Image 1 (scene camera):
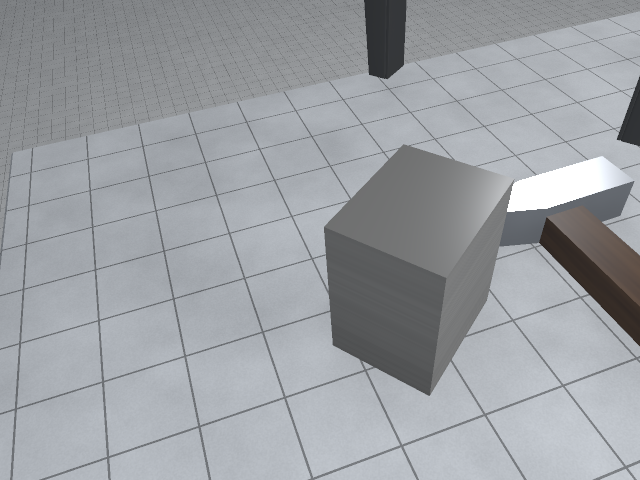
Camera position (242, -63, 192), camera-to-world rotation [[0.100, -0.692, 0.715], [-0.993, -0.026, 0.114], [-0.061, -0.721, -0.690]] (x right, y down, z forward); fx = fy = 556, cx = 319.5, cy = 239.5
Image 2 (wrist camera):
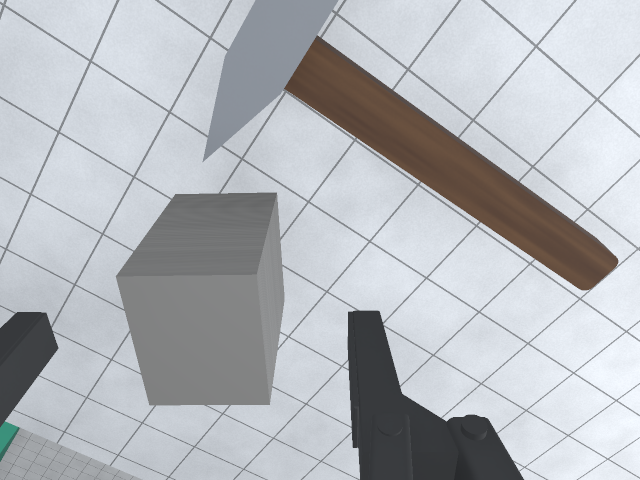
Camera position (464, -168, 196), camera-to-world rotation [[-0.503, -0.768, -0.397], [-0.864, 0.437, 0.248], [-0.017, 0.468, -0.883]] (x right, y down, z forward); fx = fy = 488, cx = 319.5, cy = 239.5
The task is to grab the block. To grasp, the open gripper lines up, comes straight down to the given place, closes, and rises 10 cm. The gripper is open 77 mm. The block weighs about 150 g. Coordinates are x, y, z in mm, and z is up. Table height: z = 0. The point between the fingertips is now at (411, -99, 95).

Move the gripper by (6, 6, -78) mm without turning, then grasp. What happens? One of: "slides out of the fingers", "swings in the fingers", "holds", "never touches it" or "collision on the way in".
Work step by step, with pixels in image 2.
Open fingertips: (128, 204) and (320, 202)
Their height above the table: 18 mm
Way in: clear.
The fingers overlap it by 49 mm from their tips.
Width at the pads: 43 mm
Once gripped, the pads press on it head-on.
Weight: about 150 g
Center of mass: (218, 290), 28 mm horizontally from the middle of where it's gripped
The pads can hold that.
Answer: holds
